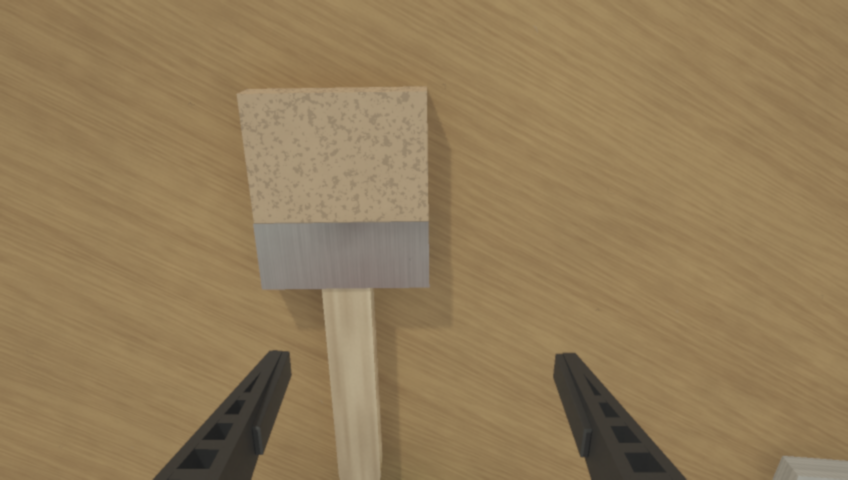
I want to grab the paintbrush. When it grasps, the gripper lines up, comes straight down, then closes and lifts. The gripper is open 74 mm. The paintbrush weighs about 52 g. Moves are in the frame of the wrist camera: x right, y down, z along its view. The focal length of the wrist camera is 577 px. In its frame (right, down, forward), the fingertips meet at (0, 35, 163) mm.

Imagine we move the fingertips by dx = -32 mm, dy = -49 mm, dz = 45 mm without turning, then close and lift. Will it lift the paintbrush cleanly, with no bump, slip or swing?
Yes

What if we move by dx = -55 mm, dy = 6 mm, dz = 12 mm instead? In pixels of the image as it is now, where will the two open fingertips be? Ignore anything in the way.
(118, 374) and (363, 376)

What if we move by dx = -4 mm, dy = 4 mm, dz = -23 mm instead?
(253, 398) and (559, 400)
